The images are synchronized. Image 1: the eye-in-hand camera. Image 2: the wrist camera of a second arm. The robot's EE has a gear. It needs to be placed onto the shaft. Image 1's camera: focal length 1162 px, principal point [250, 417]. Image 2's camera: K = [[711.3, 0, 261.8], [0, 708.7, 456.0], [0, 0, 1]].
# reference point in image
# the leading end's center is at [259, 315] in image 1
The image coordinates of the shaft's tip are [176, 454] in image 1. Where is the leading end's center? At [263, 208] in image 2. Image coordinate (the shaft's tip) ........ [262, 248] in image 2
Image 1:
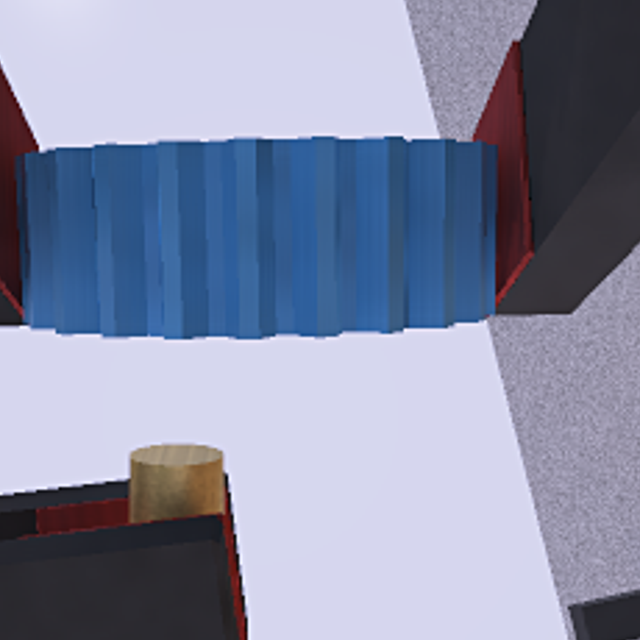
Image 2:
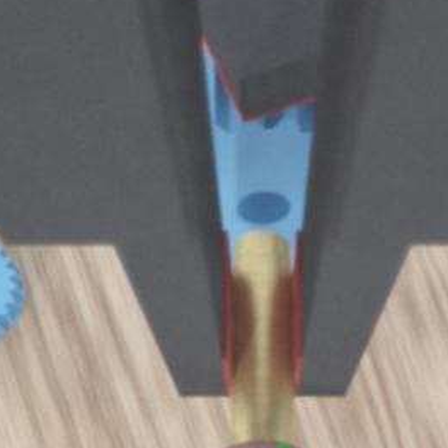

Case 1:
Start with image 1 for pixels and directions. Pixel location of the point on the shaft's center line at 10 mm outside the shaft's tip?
[175, 373]
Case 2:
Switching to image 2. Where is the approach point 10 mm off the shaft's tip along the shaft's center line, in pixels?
[262, 206]
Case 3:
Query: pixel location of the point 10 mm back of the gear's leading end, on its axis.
[262, 170]
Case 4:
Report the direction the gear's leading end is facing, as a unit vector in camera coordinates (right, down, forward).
[0.03, 0.96, -0.28]
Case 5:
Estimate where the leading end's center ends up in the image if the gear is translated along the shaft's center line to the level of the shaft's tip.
[263, 275]
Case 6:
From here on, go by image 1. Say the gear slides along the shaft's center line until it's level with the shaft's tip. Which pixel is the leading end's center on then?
[258, 455]
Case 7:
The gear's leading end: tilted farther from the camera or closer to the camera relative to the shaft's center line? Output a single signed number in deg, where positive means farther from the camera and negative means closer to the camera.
-2
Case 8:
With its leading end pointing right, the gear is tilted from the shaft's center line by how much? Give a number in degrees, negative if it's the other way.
+1
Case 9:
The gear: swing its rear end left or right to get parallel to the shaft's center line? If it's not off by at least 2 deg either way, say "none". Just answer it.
none
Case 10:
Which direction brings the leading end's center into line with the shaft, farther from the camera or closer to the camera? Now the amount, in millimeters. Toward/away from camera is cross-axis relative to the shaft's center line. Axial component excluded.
1 mm farther
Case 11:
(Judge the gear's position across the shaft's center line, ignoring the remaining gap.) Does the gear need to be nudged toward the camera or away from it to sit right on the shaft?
Away from it
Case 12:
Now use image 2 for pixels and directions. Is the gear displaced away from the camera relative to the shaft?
Yes
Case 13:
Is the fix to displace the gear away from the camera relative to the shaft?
No
